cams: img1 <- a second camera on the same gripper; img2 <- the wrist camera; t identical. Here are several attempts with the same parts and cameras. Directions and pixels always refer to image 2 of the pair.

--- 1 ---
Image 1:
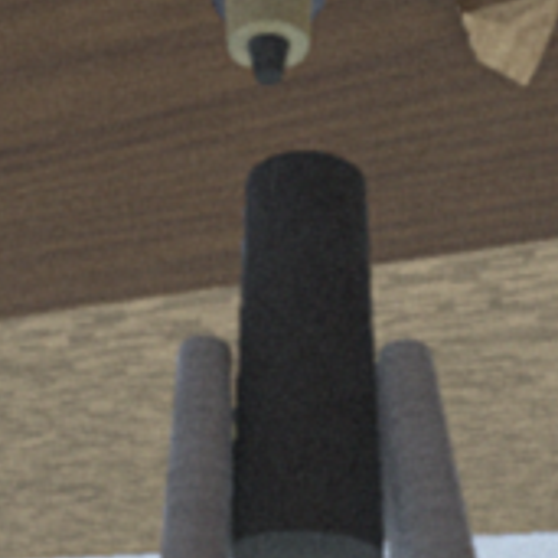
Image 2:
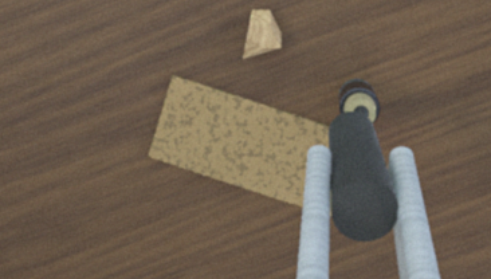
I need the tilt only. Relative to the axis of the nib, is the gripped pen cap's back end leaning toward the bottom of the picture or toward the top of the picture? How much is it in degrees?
Down, 7°
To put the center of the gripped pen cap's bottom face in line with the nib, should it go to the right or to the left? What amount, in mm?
Right, 5.2 mm
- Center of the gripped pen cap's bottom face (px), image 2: (351, 133)

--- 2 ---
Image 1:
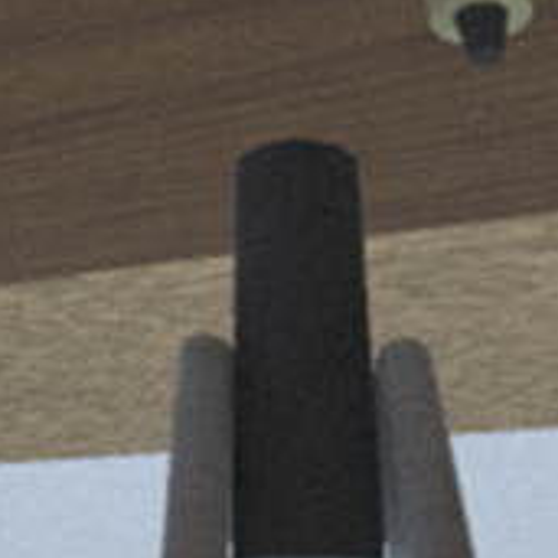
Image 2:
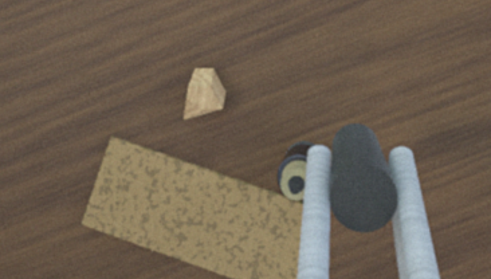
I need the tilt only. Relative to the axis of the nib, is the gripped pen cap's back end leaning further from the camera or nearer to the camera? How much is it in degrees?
Further, 2°
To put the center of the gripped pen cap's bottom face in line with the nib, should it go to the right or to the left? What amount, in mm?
Left, 20.7 mm
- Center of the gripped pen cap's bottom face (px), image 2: (355, 146)

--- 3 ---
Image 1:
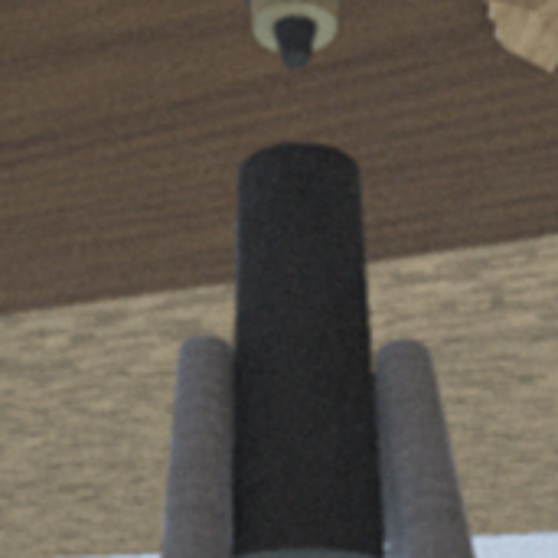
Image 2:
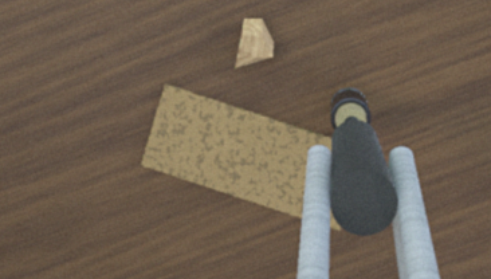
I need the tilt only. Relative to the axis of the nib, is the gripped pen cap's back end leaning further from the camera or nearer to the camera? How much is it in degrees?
0°
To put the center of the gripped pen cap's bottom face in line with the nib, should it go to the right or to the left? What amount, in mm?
0.0 mm
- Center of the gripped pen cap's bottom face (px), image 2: (354, 142)

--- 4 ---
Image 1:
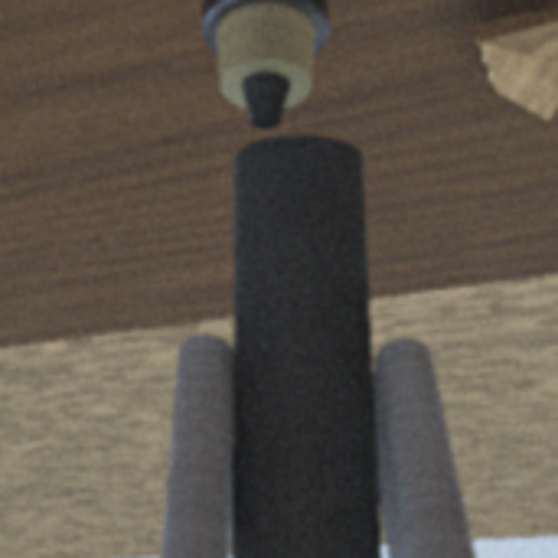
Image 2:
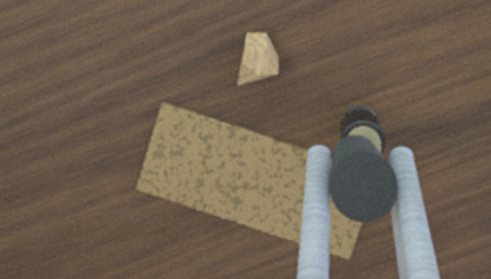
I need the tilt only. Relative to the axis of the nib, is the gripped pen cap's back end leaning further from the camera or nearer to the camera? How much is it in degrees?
Nearer, 11°
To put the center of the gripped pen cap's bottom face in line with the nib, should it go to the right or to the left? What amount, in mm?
Right, 4.2 mm
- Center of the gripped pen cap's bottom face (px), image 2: (355, 158)
